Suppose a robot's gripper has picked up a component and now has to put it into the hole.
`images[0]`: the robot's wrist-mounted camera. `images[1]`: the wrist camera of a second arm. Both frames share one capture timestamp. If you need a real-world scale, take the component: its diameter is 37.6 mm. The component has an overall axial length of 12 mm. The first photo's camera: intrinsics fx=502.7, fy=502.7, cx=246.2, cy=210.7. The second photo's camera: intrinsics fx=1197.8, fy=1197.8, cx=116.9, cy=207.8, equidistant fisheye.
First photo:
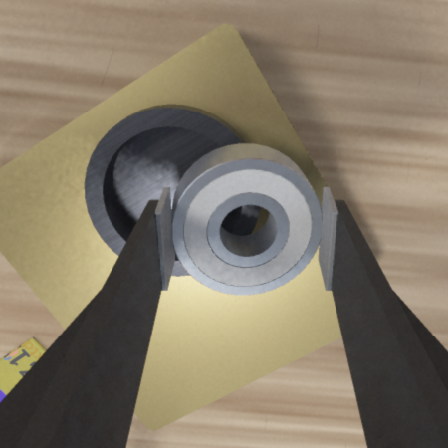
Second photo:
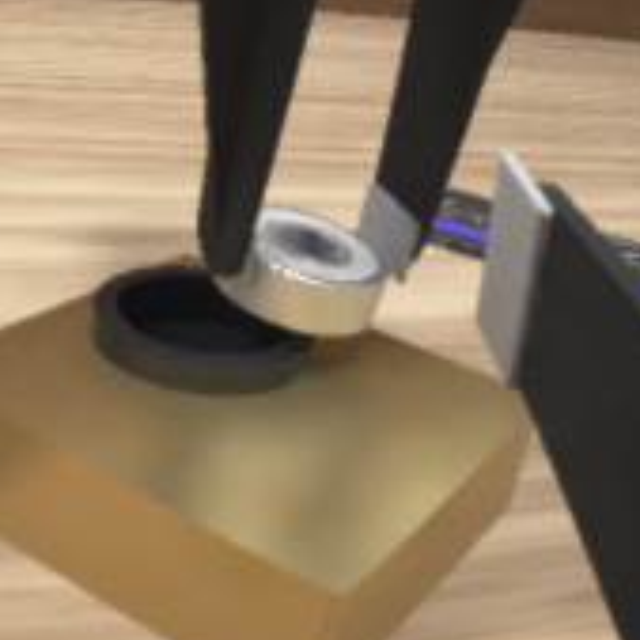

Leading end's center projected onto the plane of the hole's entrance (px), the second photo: [288, 312]
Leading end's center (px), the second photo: [292, 289]
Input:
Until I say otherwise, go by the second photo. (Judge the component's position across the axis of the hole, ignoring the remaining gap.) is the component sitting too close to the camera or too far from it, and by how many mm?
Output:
too far from the camera, 7 mm
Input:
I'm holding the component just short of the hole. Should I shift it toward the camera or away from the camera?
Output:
I should shift it toward the camera.
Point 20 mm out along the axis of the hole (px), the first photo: [161, 222]
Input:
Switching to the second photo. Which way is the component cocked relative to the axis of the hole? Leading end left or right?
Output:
Left
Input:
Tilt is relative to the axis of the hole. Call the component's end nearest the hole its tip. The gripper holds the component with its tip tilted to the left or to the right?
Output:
The tip is tilted to the left.
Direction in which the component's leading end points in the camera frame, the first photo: [-0.12, -0.41, 0.91]
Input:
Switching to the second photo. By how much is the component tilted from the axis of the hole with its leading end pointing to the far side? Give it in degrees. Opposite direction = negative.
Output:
1
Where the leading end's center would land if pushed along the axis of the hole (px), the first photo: [243, 205]
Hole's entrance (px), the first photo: [172, 196]
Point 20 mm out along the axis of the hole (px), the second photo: [217, 226]
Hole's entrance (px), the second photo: [204, 312]
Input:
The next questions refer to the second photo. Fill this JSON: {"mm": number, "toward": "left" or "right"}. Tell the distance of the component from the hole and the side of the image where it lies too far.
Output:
{"mm": 18, "toward": "right"}
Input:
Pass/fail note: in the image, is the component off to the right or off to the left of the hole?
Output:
Off to the right
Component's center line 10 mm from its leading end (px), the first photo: [247, 228]
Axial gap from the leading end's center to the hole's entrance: 5 mm
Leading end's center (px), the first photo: [243, 211]
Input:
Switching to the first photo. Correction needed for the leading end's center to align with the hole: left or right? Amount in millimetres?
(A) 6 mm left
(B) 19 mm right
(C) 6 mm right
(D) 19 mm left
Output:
D
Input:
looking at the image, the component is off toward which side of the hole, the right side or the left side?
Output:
the right side
